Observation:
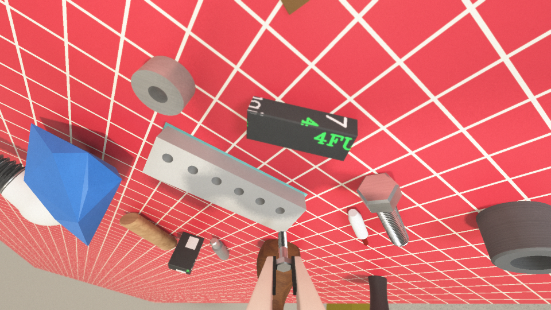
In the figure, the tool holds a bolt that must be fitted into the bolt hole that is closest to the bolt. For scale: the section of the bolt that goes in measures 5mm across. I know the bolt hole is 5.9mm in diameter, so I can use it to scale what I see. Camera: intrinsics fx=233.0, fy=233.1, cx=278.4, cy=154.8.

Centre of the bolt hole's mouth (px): (280, 210)
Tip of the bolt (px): (282, 233)
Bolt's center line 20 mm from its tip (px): (283, 265)
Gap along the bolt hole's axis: 15 mm
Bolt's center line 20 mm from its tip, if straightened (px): (282, 264)
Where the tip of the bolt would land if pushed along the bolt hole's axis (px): (282, 214)
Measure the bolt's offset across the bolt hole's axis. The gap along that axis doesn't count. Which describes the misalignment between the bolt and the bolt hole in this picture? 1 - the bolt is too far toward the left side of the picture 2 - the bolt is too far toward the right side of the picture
2
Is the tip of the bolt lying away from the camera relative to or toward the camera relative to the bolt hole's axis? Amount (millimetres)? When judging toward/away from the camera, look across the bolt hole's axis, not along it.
Away, 3 mm
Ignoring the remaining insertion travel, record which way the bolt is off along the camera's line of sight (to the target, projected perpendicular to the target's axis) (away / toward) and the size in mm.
Away, 3 mm
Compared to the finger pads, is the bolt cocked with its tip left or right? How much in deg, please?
Left, 1.5°
